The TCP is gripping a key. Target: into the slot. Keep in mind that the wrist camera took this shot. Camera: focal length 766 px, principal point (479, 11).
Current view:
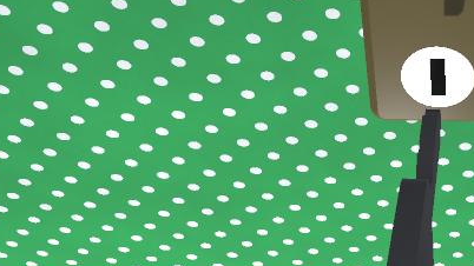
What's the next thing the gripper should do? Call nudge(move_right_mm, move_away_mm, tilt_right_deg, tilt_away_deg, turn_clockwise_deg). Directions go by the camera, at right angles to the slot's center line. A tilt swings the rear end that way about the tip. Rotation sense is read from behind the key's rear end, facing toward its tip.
nudge(0.0, 0.1, 0, 0, 0)
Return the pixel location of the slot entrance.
(438, 77)
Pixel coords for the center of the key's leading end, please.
(433, 114)
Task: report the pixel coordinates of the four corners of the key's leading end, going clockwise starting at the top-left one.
(425, 109), (440, 109), (440, 120), (426, 120)
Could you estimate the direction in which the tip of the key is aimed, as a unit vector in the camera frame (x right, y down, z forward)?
[0.03, -0.51, 0.86]
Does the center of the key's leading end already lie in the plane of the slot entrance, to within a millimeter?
No
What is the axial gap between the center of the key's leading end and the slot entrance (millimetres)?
12
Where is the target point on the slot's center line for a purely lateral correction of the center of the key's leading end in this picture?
(433, 115)
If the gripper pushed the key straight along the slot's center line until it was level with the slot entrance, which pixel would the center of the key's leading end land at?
(437, 76)
